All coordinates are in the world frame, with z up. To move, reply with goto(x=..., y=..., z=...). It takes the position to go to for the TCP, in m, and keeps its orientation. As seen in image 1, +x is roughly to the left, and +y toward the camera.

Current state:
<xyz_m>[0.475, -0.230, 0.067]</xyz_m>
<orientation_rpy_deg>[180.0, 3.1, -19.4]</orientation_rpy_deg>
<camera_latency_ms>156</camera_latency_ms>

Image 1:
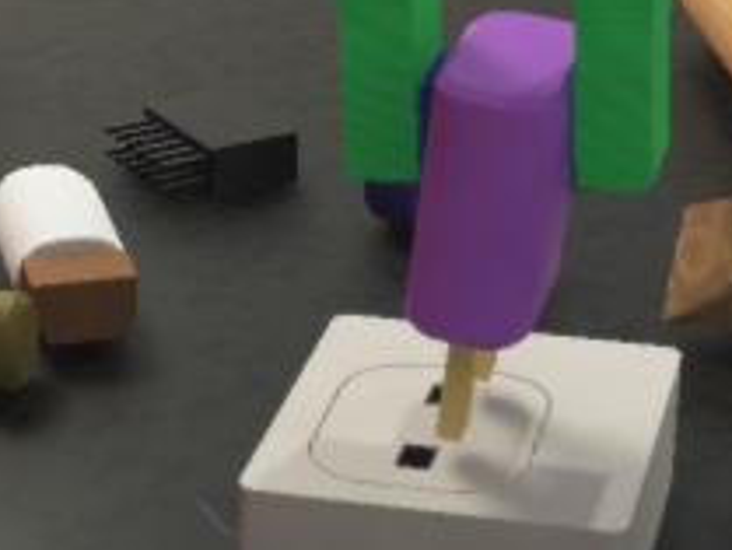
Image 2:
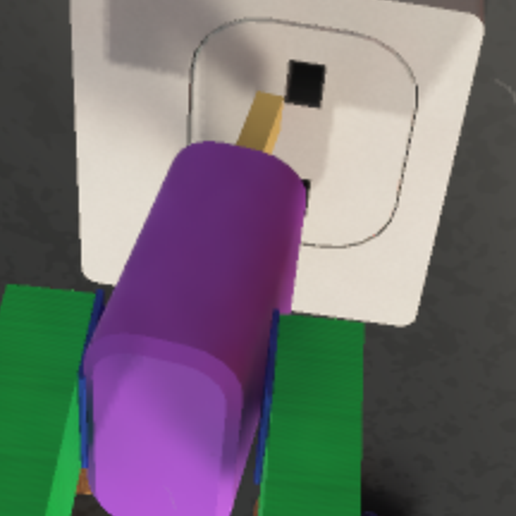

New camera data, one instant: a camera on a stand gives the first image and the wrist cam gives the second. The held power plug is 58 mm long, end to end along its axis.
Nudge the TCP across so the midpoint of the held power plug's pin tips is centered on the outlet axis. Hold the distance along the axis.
goto(x=0.481, y=-0.229, z=0.067)
